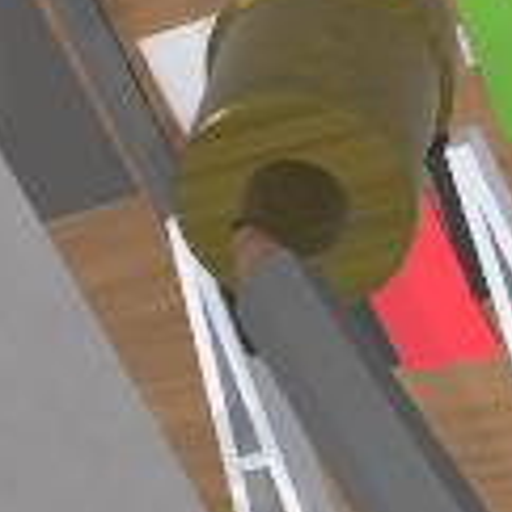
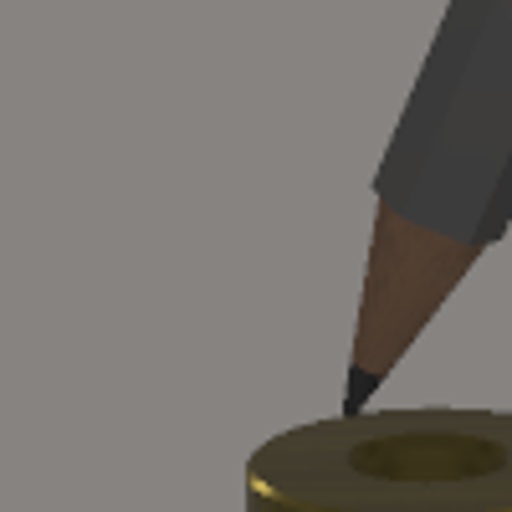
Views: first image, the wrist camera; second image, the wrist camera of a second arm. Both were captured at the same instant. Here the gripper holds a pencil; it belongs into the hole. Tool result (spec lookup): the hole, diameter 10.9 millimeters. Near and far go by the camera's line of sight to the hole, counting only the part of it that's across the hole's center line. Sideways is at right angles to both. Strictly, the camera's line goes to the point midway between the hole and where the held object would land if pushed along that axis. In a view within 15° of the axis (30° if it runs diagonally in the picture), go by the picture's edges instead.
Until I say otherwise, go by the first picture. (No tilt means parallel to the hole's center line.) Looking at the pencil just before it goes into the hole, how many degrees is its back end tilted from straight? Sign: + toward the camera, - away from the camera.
+10°
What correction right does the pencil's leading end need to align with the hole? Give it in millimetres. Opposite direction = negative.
4.9
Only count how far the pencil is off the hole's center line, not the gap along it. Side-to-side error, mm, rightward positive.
-4.9 mm
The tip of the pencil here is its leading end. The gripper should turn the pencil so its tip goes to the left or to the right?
So the tip goes to the right.
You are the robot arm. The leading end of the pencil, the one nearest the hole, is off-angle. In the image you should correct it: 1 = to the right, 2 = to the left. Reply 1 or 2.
1
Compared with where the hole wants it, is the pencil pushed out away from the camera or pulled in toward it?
Pushed out
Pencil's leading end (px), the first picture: (235, 222)
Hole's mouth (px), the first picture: (294, 209)
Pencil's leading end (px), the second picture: (348, 413)
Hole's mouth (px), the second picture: (428, 456)
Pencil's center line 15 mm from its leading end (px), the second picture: (438, 210)
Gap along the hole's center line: 2.5 mm
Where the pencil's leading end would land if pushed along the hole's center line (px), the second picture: (349, 451)
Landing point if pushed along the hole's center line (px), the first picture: (239, 210)
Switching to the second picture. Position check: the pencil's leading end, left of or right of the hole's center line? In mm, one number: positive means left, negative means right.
5.1
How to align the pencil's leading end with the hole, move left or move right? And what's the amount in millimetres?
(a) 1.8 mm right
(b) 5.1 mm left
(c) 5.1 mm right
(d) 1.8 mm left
c
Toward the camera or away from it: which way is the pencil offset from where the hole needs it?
Away
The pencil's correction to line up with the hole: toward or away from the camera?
Toward
